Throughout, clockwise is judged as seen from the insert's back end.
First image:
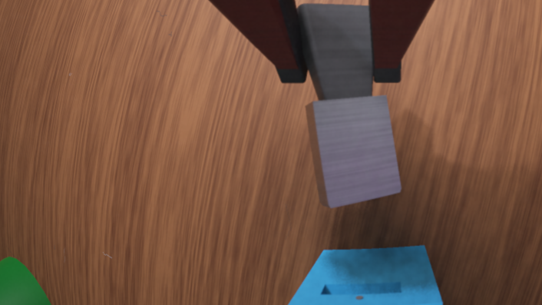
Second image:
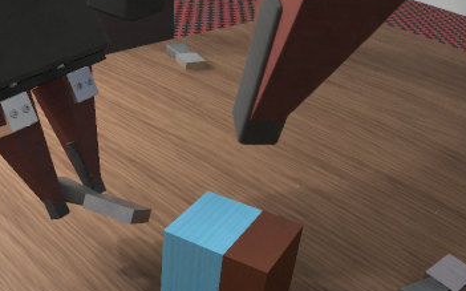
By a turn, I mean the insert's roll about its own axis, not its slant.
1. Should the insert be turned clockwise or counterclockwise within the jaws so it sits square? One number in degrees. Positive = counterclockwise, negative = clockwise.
-30
